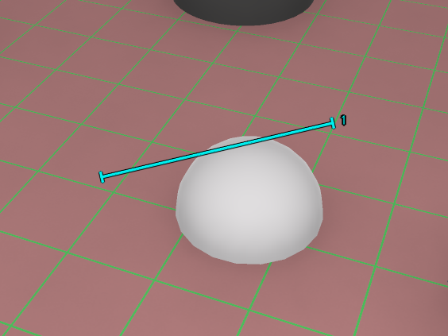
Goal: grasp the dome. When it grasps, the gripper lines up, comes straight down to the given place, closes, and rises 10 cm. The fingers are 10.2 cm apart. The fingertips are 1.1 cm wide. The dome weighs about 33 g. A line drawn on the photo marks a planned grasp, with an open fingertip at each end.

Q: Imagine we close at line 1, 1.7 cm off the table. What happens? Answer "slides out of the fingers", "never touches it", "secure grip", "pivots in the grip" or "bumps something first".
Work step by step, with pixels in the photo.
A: Open fingertips: (101, 177) and (332, 123)
Way in: clear.
The fingers overlap it by 0.9 cm from their tips.
They meet a corner or a slope.
That's too steep for friction to hold.
Answer: slides out of the fingers
